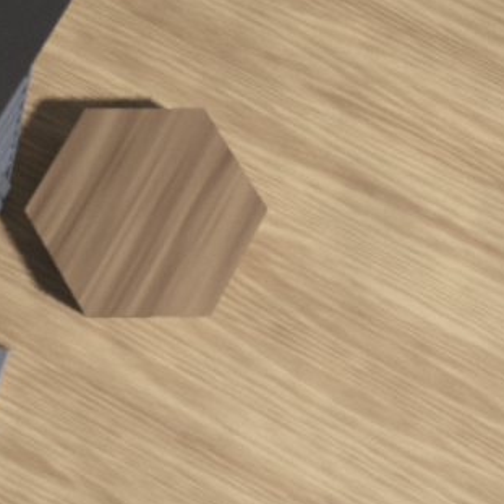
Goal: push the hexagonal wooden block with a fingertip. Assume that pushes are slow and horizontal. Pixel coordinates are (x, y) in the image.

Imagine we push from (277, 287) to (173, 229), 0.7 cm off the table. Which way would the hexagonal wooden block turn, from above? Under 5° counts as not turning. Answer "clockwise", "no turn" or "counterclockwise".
no turn
